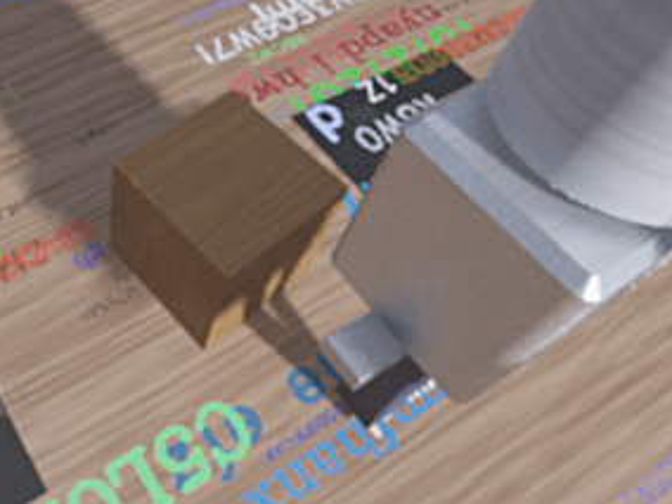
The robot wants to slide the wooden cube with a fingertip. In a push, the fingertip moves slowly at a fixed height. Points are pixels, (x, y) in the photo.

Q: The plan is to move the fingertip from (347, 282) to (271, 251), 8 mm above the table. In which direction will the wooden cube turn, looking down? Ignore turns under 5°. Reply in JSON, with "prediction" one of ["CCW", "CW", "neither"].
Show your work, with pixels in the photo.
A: In the photo, it goes mostly left.
The center of mass is at (218, 219). Projected to the push's height, it's at (210, 248).
The push's line passes above the center of mass.
Pushing left, above the center of mass, turns it counterclockwise.
Answer: {"prediction": "CCW"}
